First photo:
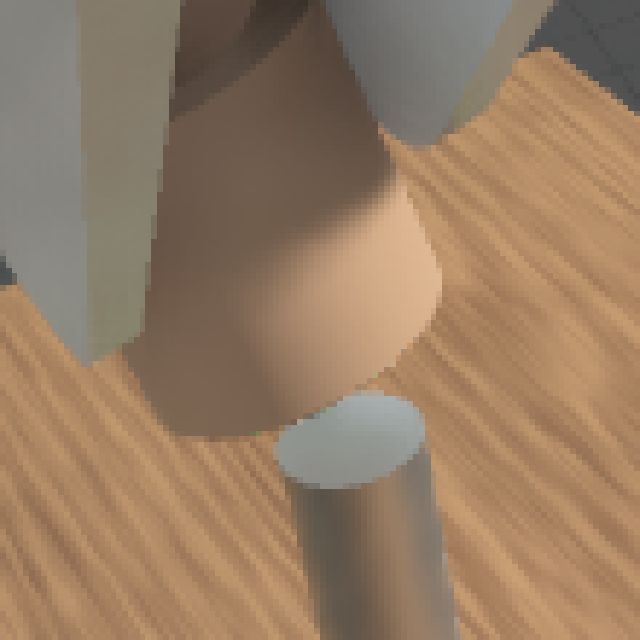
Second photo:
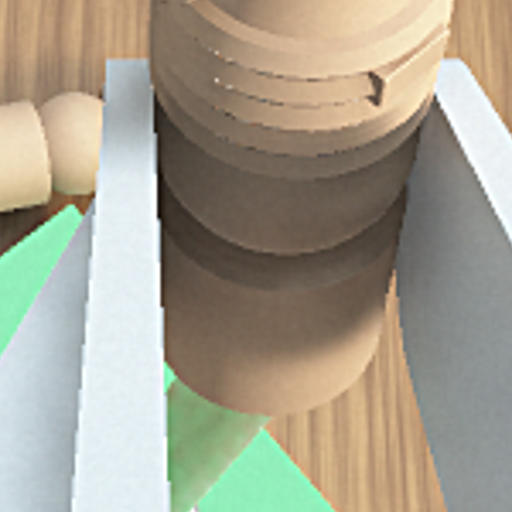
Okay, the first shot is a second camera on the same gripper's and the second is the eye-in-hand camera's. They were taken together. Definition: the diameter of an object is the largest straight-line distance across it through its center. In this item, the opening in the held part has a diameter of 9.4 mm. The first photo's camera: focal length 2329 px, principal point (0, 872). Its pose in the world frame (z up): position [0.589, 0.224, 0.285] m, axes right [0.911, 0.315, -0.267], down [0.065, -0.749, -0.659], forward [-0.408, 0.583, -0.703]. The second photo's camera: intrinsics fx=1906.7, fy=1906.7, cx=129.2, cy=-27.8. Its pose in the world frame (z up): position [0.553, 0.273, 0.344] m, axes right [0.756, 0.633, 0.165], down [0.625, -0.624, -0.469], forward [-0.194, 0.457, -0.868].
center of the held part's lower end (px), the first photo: (296, 343)
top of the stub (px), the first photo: (349, 439)
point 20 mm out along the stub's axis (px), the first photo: (290, 147)
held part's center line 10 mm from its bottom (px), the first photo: (223, 196)
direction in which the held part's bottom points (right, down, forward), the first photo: [0.47, 0.68, 0.56]
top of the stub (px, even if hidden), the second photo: (266, 337)
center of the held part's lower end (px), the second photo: (264, 309)
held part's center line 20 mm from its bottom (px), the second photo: (279, 166)
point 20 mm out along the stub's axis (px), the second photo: (329, 253)
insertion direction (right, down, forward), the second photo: [-0.16, 0.47, 0.87]
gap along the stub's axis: 8.5 mm
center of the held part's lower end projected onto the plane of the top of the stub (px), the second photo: (240, 343)
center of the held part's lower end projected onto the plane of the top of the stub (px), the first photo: (321, 459)
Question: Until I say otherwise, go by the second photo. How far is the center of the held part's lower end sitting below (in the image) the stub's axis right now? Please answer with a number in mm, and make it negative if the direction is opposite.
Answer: +0.6
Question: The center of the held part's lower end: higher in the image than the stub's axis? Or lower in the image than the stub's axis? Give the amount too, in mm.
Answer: 0.6 mm lower
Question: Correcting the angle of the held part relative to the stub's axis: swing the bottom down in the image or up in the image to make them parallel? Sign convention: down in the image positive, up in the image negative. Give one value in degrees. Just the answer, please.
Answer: -11
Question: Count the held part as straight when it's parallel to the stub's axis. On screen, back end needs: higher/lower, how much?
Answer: Lower, 11°
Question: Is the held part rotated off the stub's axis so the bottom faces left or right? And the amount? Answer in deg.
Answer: 9° right
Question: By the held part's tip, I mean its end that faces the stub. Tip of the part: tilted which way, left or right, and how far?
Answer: 9° to the right
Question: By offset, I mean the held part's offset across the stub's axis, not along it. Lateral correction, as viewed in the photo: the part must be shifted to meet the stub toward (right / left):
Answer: Right
